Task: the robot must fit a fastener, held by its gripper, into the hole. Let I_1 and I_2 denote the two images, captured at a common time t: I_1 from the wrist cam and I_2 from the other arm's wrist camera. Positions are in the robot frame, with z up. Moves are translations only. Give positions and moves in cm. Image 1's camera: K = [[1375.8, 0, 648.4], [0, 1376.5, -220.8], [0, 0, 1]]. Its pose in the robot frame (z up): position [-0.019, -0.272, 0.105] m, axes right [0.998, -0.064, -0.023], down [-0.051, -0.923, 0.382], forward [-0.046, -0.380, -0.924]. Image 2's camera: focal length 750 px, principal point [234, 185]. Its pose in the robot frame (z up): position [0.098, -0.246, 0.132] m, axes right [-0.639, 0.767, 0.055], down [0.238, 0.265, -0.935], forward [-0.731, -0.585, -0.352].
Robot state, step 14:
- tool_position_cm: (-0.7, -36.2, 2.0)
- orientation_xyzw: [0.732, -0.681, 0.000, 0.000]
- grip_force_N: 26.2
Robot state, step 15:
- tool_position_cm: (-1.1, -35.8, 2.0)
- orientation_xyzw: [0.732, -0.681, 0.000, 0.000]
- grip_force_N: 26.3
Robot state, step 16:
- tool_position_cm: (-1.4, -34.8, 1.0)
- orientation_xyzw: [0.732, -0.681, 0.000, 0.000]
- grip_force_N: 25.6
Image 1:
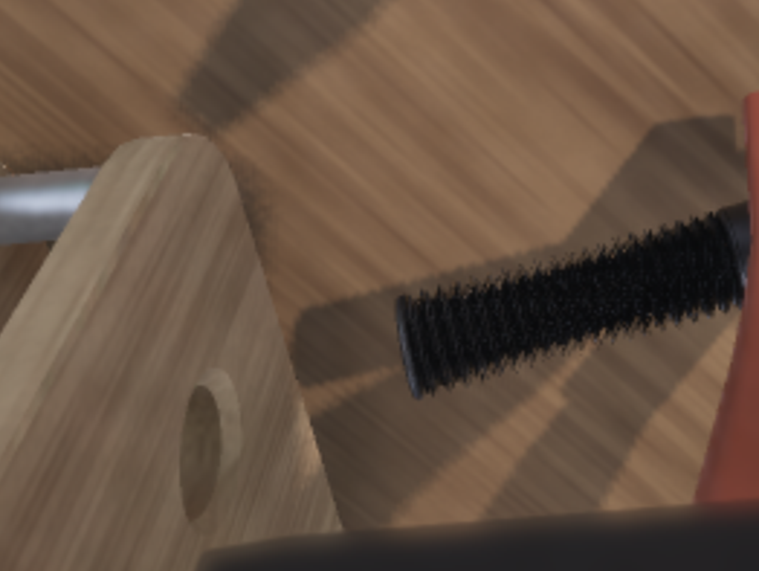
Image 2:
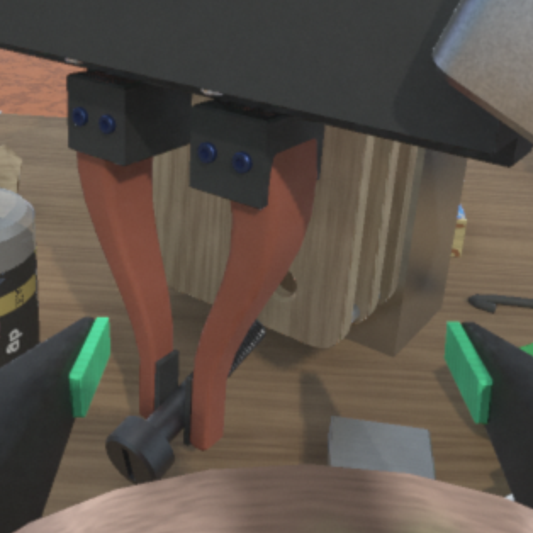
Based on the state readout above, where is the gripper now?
(-1.4, -34.8, 1.0)
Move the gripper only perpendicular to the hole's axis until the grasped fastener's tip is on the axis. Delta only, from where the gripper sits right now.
(0.0, 0.0, 0.8)
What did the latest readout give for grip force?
25.6 N
